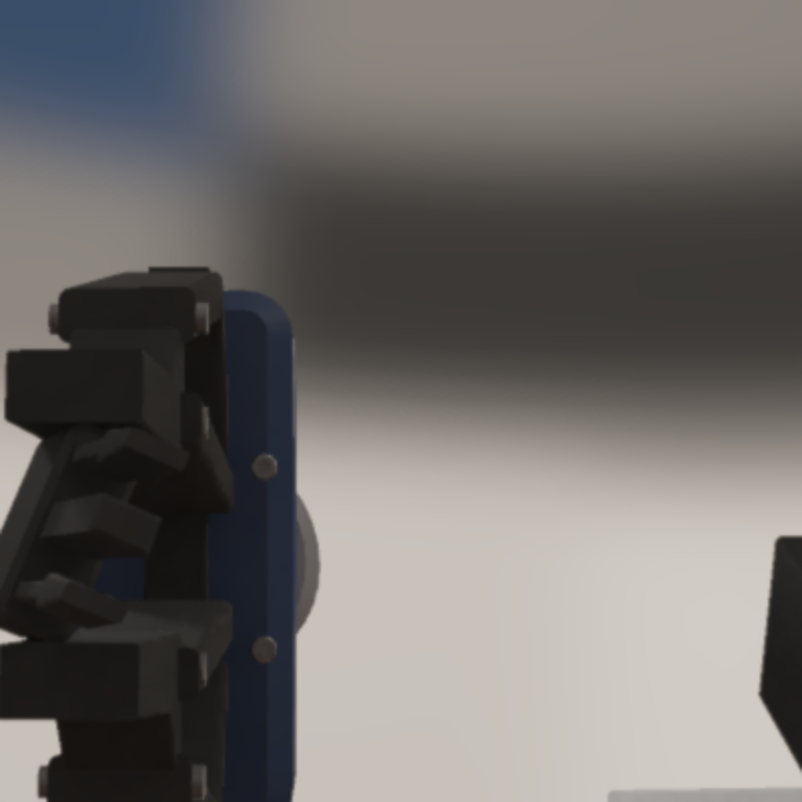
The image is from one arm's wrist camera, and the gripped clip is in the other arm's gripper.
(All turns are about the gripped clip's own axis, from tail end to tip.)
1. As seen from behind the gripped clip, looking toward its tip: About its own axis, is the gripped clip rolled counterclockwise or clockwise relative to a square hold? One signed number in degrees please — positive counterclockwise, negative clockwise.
22

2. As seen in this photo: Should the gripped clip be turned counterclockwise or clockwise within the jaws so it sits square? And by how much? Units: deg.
22° counterclockwise
